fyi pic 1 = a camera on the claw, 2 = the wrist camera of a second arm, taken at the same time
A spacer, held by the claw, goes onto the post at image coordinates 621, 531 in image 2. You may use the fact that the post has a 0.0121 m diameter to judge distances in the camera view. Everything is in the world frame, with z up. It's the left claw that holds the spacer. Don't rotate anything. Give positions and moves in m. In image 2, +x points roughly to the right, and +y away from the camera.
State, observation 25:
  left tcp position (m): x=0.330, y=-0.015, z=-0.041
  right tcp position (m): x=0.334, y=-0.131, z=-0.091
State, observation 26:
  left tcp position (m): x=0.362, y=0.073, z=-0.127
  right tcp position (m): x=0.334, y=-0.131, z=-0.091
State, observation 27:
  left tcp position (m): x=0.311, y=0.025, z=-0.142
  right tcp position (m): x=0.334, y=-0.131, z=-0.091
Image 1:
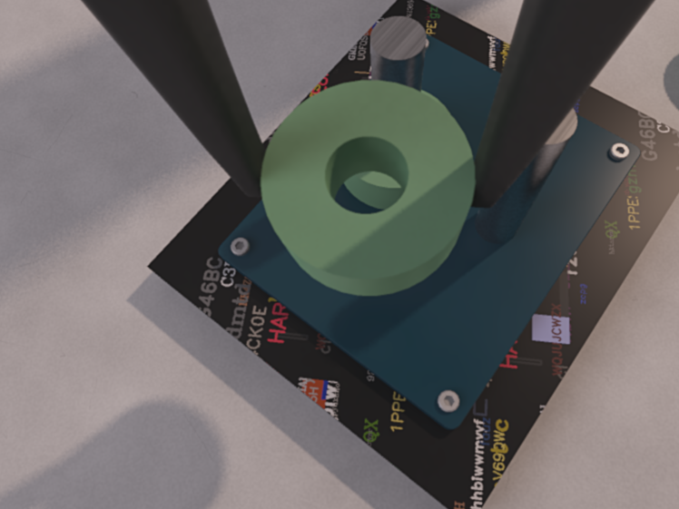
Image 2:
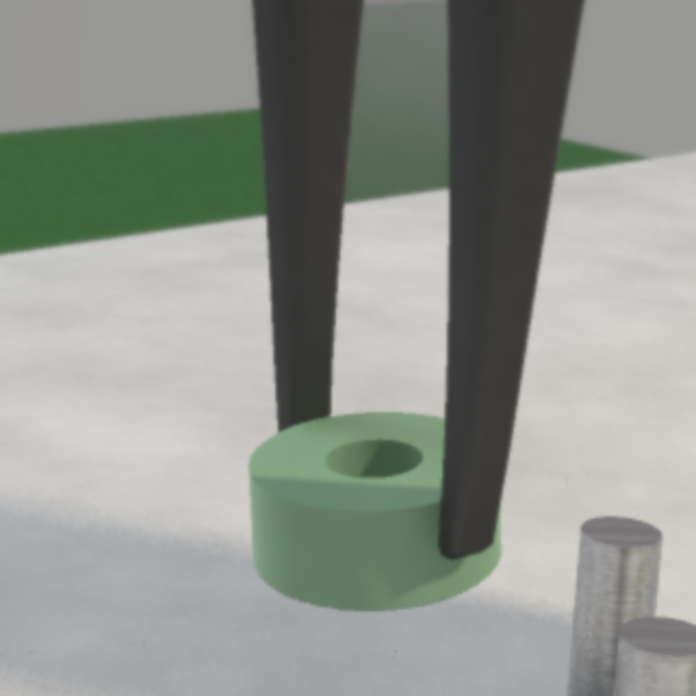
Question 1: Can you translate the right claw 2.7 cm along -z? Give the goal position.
x=0.334, y=-0.131, z=-0.118
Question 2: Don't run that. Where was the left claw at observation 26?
x=0.362, y=0.073, z=-0.127
